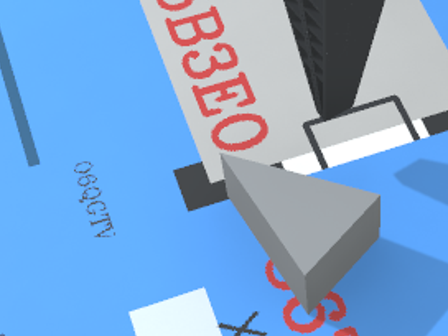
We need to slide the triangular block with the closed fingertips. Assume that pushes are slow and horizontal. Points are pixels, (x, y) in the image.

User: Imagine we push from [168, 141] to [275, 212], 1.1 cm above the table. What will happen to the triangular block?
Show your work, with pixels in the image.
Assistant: In the image, it goes mostly right.
The center of mass is at [302, 227]. Projected to the push's height, it's at [303, 231].
The push's line passes through the center of mass.
Pushing right, through the center of mass, slides it with almost no turn.
Answer: It slides along with almost no turn.
